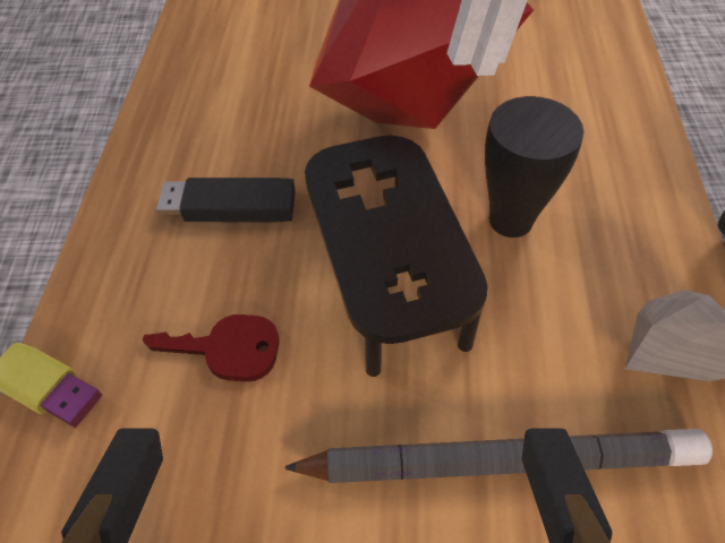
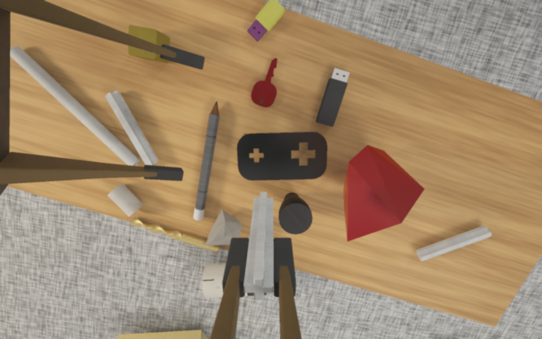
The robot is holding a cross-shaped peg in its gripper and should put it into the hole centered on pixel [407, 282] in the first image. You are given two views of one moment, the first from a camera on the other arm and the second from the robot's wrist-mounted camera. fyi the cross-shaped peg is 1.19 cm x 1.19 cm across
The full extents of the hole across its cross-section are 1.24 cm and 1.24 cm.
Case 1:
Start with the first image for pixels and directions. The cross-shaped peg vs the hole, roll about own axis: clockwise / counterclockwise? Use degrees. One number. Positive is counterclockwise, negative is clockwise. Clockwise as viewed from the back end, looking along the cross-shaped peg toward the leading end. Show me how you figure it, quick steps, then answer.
Across its leading end, its midline runs from (451, 61) to (497, 59)
Matched to the hole, that would run from (452, 61) to (497, 59)
So it's rolled about 1° clockwise
So: -1
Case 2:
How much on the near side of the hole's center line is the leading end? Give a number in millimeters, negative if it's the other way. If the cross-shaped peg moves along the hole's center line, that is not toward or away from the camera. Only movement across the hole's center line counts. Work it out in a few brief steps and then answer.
The first image: leading end at (475, 60), hole at (407, 282)
The second image: leading end at (263, 199), hole at (256, 155)
Let g be the gap along the axis, d the offset away from the first image's camera, and s the offset to the right in the first image
s ≈ 10.3 mm
In the first image it looks 48.5 mm out along the axis: 0.56 g + 0.82 d - 0.04 s = 48.5
In the second image it looks 11.7 mm across the axis (right is positive): 0.99 d - 0.14 s = 11.7
Solving: g = 67.9 mm, d = 13.3 mm
So: -13.3
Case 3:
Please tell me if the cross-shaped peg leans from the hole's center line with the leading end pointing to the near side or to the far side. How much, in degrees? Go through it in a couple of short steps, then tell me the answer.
Leading end at (475, 60)
10 mm back along its center line: (488, 17)
If it were straight, that would be at (481, 18)
The difference has a component of 1.8 px to the far side
At about 2.88 px/mm, that's 1.8 / 2.88 = 0.6 mm
Its back end leans asin(0.6 / 10) = 3° that way, so its leading end points to the near side
So: Near side, 3°
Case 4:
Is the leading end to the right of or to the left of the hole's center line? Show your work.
Leading end at (475, 60), hole at (407, 282)
Gap along the axis ≈ 67.3 mm
Pushed straight in, it lands at (446, 250)
Its miss has a component of 34.9 px right
Scale that way ≈ 3.4 px/mm
Offset = 34.9 / 3.4 = 10.3 mm
So: Right
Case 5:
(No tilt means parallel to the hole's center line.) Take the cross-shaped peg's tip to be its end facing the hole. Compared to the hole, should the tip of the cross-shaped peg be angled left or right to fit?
Right.
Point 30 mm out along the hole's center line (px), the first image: (412, 215)
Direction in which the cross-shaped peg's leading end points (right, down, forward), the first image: [-0.14, 0.60, 0.79]
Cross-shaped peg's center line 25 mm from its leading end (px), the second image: (262, 222)
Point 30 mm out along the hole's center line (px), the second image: (254, 163)
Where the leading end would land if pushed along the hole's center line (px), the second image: (265, 172)
